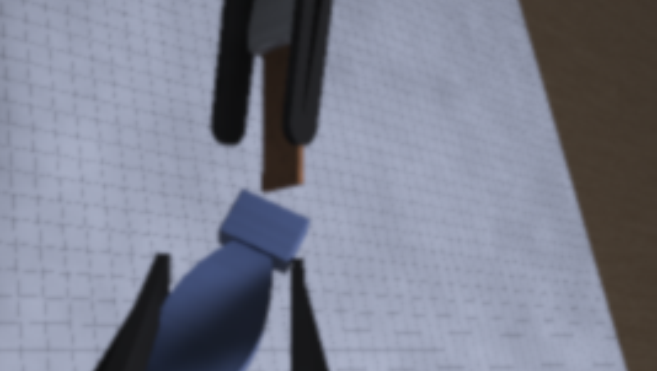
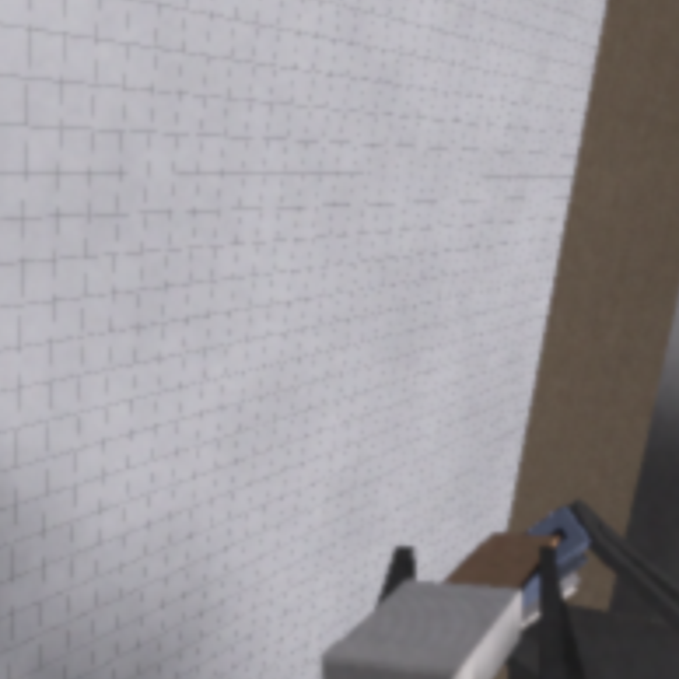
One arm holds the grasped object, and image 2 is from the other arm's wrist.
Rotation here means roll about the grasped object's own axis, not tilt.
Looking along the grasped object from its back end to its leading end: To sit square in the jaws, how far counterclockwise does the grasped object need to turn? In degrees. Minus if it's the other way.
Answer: 3
